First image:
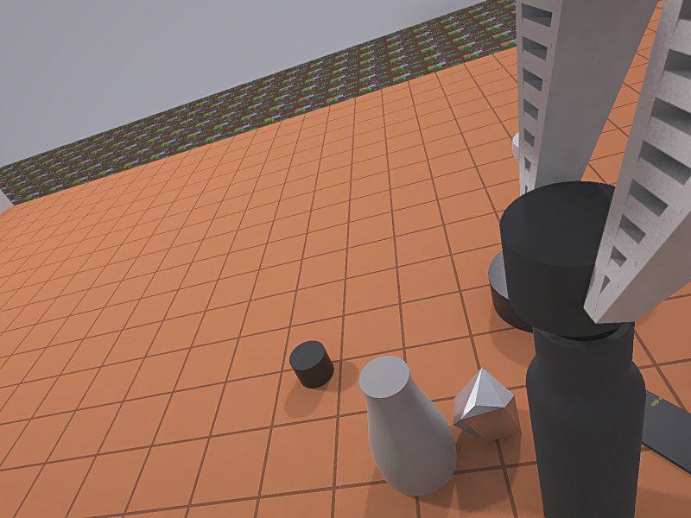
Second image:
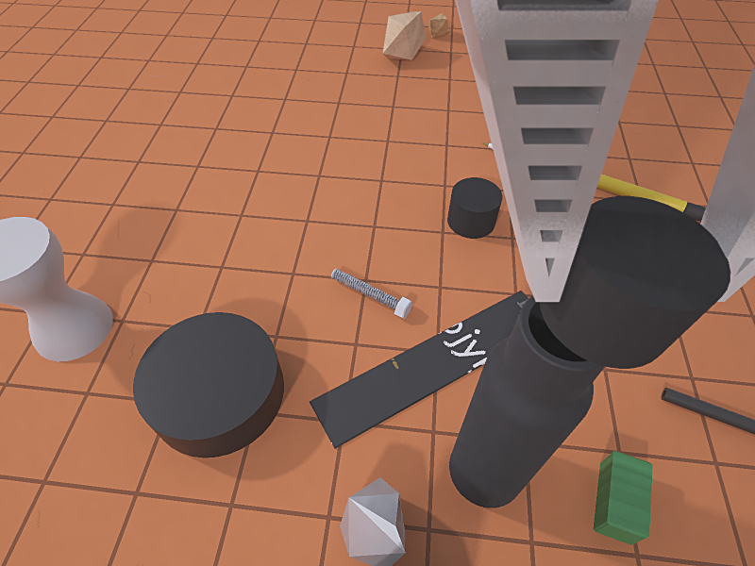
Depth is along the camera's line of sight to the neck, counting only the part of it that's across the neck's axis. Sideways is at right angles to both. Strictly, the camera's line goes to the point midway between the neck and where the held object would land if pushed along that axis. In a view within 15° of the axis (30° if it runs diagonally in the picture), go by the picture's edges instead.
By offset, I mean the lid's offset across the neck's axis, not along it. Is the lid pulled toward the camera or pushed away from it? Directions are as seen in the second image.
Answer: pulled
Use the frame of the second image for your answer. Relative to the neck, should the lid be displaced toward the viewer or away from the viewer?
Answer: Away from the viewer
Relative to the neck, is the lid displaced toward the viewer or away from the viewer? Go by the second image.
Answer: Toward the viewer
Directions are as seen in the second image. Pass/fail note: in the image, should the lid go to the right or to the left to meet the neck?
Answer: To the left
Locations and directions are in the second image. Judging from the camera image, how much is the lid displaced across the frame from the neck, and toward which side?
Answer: 4.5 mm toward the right
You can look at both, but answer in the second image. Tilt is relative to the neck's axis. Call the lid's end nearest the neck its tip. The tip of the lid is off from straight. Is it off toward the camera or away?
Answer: toward
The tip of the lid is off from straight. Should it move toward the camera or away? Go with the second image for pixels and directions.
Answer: away
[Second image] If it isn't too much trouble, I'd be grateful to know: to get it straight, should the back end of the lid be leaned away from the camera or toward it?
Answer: Toward
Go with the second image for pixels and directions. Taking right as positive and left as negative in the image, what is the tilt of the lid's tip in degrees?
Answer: -3°
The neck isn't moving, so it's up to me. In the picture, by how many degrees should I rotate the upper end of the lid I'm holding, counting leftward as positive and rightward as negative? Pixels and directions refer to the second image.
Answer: 3°
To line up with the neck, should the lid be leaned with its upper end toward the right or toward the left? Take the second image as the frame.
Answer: Its upper end should be leaned toward the left.
